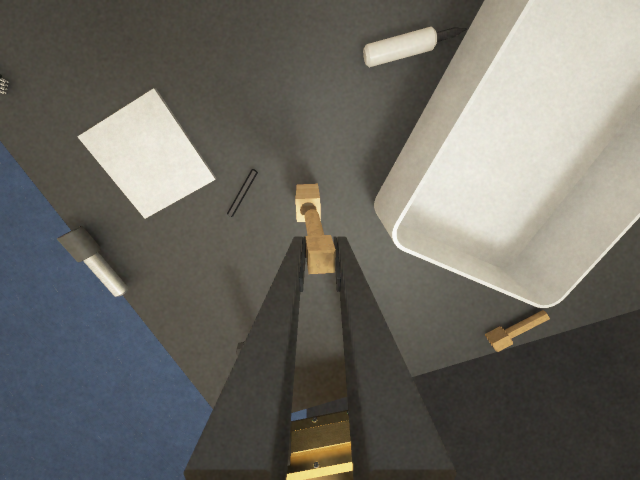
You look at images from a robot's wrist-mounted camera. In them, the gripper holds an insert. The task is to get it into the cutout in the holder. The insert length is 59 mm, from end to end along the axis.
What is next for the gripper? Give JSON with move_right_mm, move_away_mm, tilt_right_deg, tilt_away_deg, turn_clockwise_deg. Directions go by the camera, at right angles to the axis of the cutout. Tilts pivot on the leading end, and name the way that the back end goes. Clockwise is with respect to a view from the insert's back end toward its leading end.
{"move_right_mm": -2.2, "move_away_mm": -2.0, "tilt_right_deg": -4, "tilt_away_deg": -4, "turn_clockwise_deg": -1}
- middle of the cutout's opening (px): (308, 210)
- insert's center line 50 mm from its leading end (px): (319, 254)
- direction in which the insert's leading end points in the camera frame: [-0.11, -0.47, 0.88]
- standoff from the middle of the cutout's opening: 6.4 mm
